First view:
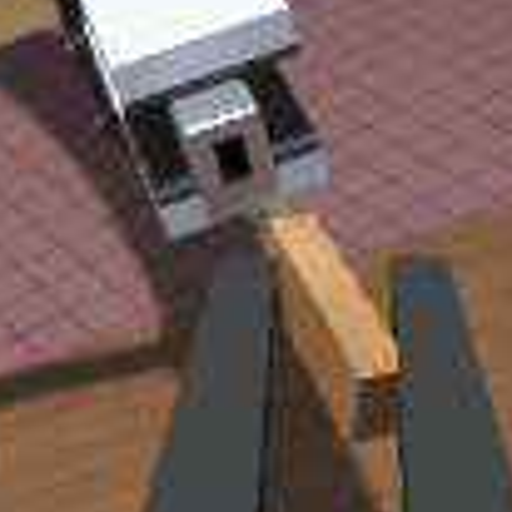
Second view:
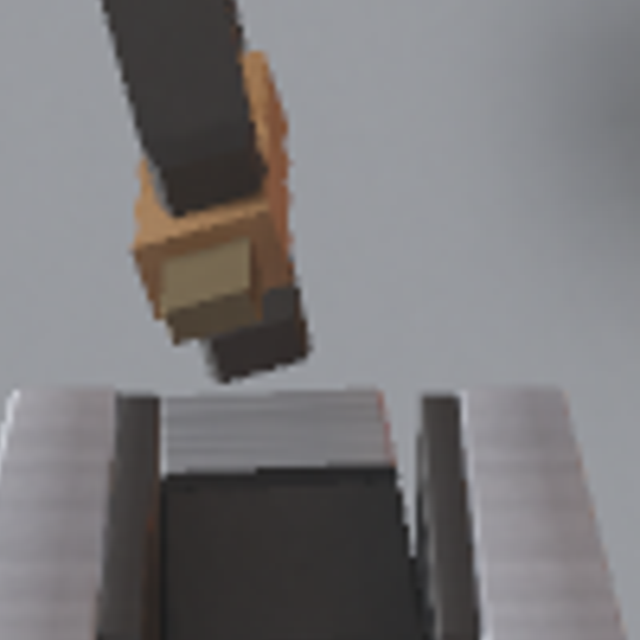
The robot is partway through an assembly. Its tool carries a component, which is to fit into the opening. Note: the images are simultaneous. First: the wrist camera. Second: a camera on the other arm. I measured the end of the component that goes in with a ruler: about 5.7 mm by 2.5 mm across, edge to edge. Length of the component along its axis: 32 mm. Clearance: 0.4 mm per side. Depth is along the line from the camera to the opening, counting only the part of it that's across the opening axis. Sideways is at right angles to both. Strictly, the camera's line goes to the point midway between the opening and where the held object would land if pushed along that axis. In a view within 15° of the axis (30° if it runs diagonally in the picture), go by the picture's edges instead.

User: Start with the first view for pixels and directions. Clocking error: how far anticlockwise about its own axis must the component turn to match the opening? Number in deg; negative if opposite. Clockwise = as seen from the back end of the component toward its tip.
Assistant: 17

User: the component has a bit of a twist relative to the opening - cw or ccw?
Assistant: cw

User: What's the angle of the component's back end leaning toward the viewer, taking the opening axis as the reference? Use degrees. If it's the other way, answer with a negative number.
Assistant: -4

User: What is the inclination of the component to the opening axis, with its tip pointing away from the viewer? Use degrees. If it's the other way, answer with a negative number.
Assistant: -4

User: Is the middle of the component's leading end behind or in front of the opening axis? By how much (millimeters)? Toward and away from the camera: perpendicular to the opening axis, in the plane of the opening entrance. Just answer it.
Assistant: 2.4 mm in front

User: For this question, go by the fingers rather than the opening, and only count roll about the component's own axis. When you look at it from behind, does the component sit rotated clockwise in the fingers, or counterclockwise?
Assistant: clockwise

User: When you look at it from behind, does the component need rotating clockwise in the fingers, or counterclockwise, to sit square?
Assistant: counterclockwise

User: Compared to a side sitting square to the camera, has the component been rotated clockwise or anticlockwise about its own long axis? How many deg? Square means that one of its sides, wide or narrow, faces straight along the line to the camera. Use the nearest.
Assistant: Hard to tell from this view: probably between 38° clockwise and 7° clockwise. A closer look or another angle would help.
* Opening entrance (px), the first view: [233, 161]
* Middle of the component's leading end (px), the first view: [267, 216]
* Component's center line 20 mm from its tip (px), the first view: [332, 327]
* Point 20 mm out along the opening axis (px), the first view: [281, 252]
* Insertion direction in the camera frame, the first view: [-0.32, -0.51, 0.80]
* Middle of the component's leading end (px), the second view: [210, 317]
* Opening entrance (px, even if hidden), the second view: [268, 463]
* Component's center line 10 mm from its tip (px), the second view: [212, 241]
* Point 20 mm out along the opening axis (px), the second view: [245, 279]
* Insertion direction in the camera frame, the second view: [0.08, 0.30, -0.95]
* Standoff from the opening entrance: 16.0 mm
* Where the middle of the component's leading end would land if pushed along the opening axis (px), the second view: [225, 467]
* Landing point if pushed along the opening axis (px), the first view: [230, 145]
